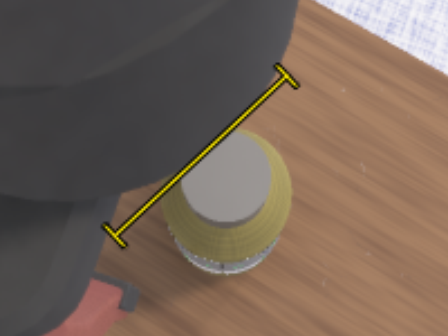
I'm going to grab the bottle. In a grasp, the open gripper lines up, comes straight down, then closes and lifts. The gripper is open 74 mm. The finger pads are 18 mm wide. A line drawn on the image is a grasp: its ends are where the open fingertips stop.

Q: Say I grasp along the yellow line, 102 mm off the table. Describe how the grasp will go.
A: It's held firmly, and lifts cleanly.
